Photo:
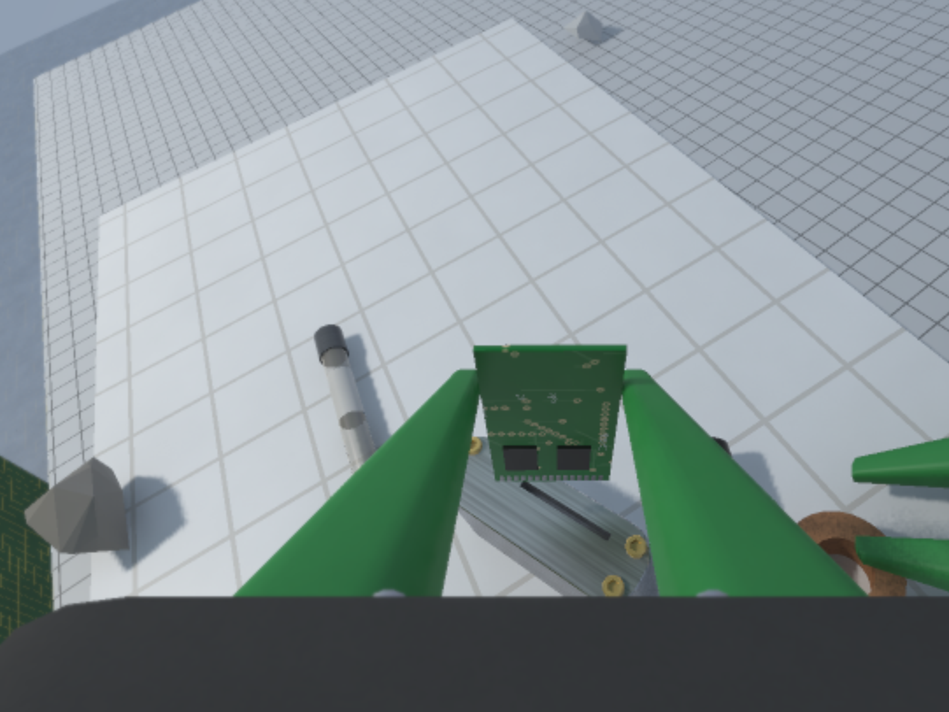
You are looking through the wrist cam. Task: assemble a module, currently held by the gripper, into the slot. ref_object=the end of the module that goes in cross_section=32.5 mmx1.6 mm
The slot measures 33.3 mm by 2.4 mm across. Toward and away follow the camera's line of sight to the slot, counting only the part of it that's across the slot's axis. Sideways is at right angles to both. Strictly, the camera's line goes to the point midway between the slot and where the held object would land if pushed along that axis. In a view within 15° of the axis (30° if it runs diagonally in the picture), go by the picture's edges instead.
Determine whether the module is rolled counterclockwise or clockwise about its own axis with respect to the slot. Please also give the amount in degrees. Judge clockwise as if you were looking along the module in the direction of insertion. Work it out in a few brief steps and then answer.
Across its tip, its midline runs from (495, 478) to (609, 478)
Matched to the slot, that would run from (507, 447) to (600, 511)
So it's rolled about 35° counterclockwise
Answer: counterclockwise, 35°

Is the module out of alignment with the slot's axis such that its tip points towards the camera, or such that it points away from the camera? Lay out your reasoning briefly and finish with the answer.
Tip at (552, 478)
50 mm back along its center line: (550, 391)
If it were straight, that would be at (503, 386)
The difference has a component of 25.0 px towards the camera
At about 3.57 px/mm, that's 25.0 / 3.57 = 7.0 mm
Its top leans asin(7.0 / 50) = 8° that way, so its tip points away from the camera
Answer: away

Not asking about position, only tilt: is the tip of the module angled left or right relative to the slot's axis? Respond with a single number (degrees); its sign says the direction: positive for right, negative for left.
-10

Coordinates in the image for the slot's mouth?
(563, 509)

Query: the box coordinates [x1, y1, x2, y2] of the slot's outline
[519, 479, 611, 541]

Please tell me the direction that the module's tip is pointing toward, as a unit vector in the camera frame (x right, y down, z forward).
[0.01, 0.67, 0.74]

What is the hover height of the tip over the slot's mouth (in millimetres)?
19.2 mm

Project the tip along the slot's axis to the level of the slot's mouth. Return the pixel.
(566, 505)
